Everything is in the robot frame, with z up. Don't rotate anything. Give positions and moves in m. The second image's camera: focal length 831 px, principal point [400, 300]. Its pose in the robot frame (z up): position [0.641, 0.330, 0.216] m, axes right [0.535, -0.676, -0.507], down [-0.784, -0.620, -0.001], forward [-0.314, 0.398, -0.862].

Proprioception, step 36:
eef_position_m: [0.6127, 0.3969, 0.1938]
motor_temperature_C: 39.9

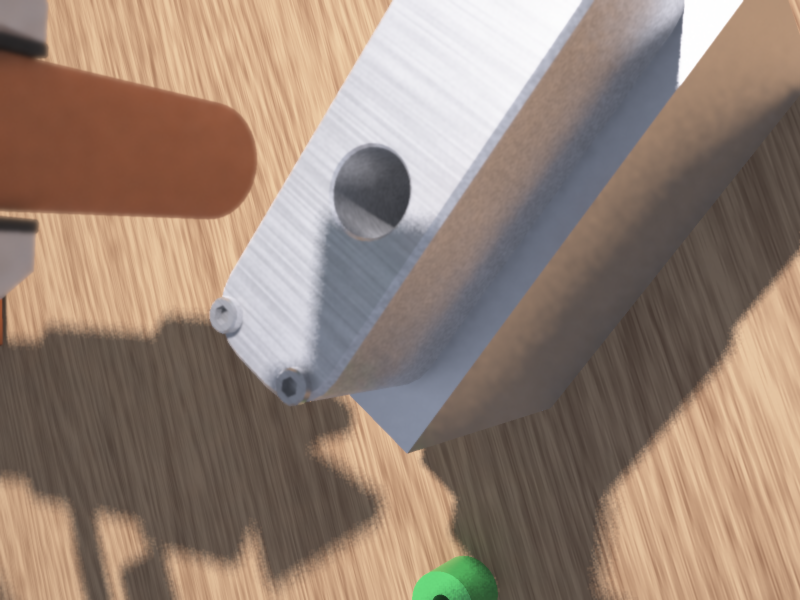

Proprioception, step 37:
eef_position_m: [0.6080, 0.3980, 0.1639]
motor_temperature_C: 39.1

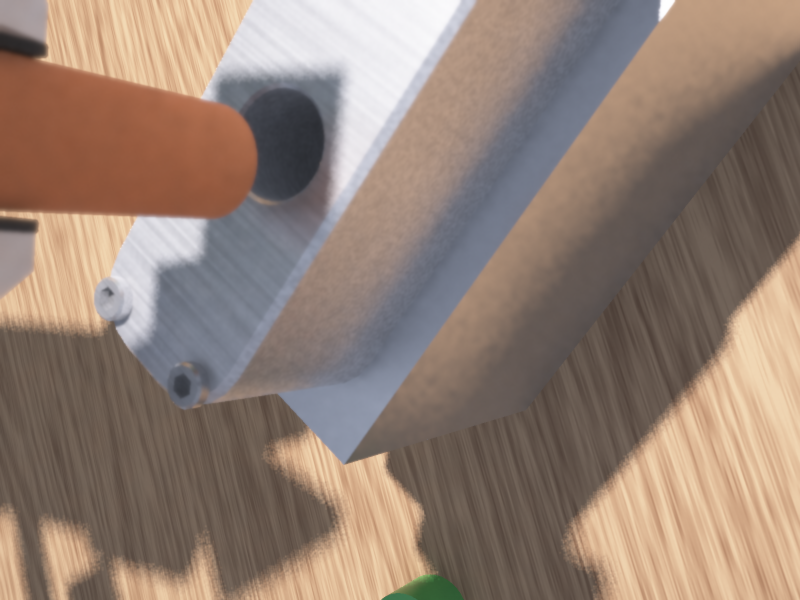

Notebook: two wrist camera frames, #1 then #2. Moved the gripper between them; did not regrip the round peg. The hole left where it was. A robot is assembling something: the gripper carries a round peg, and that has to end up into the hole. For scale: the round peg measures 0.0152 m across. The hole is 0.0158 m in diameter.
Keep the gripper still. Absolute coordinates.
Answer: [0.6080, 0.3980, 0.1639]

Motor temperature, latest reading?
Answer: 39.1 C
